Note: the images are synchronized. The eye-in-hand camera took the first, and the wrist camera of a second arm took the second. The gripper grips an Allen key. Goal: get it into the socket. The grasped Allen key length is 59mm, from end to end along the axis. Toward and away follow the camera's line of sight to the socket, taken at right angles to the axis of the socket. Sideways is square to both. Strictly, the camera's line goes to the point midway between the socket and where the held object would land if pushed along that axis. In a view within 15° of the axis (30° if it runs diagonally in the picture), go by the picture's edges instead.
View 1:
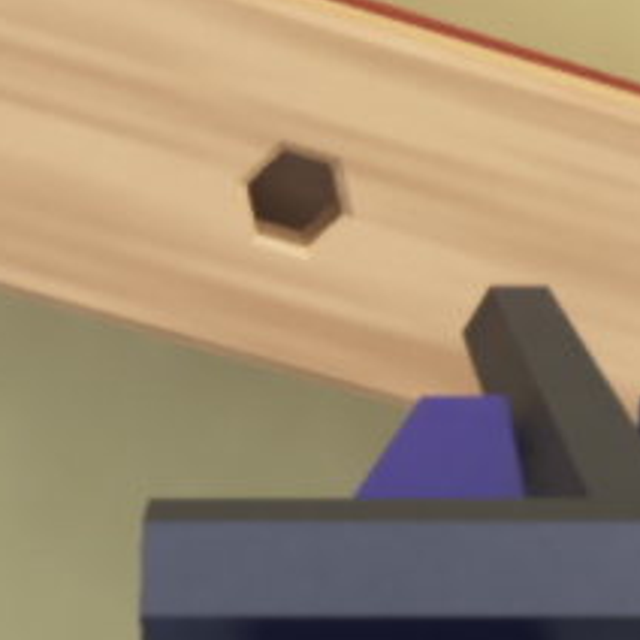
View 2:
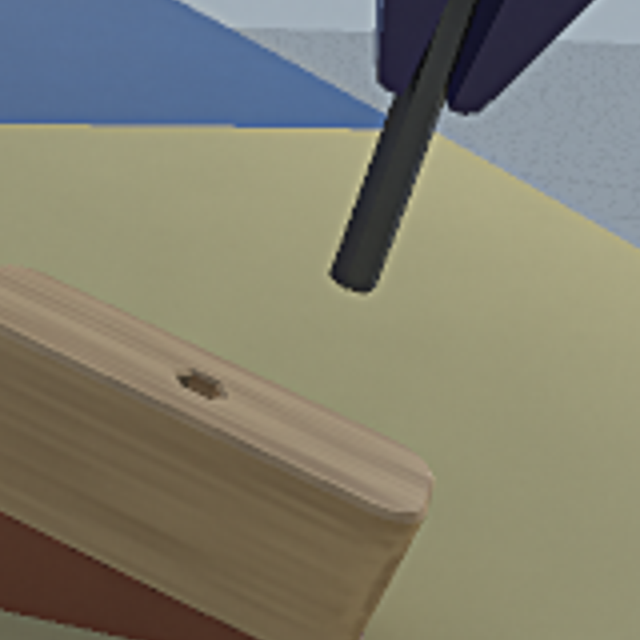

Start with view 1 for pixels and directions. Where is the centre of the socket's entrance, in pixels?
(295, 200)
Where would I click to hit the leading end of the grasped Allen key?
(517, 331)
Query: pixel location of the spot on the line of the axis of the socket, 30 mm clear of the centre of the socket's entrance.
(320, 273)
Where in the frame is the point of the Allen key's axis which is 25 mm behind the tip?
(559, 418)
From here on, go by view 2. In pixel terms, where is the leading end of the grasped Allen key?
(351, 284)
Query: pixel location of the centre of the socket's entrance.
(201, 383)
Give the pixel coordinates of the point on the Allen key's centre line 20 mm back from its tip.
(399, 154)
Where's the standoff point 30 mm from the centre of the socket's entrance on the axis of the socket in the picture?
(280, 203)
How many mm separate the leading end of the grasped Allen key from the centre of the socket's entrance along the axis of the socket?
23.9 mm
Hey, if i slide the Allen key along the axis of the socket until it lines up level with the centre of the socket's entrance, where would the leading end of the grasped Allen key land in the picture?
(284, 426)
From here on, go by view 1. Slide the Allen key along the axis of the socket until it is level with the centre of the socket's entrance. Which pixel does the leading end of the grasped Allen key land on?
(469, 266)
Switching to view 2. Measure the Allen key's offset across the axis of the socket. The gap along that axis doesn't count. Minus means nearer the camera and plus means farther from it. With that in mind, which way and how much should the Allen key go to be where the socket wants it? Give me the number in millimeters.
+1.5 mm
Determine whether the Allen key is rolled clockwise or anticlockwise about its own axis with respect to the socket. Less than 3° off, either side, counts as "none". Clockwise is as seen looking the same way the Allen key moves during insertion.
Anticlockwise
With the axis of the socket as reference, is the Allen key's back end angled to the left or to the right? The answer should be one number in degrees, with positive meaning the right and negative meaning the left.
-4
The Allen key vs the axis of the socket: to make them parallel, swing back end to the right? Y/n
Yes
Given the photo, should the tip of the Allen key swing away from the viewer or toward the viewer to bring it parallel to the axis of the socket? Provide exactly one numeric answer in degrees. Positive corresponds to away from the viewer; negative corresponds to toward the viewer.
0
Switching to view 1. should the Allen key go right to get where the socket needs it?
no
